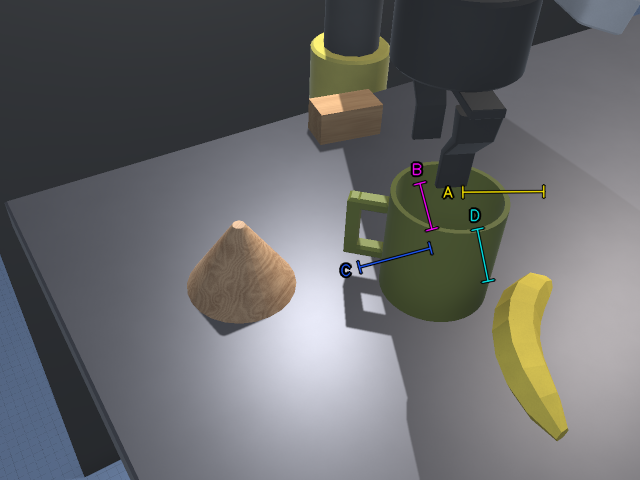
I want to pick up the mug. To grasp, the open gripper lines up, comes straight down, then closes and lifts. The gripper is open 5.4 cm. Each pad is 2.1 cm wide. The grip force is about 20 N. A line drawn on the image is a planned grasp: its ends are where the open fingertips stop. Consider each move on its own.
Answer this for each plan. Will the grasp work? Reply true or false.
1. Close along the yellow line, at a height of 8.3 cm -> false
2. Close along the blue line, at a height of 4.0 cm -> true
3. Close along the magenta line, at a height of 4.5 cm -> true
